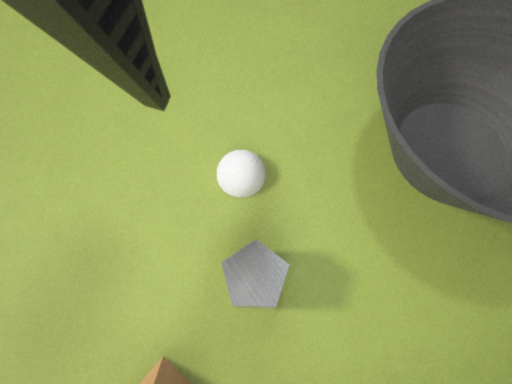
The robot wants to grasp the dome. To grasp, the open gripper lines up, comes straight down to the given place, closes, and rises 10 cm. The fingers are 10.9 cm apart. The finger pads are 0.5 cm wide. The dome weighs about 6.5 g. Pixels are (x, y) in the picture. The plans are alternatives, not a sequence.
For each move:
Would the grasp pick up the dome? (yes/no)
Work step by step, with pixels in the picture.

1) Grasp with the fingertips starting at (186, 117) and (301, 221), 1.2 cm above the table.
Way in: clear.
The fingers overlap it by 0.5 cm from their tips.
They meet a corner or a slope.
That's too steep for friction to hold.
Answer: no

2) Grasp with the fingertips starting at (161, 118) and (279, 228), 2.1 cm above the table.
Way in: clear.
Between the pads: nothing. They close 1.0 cm short of it.
Answer: no
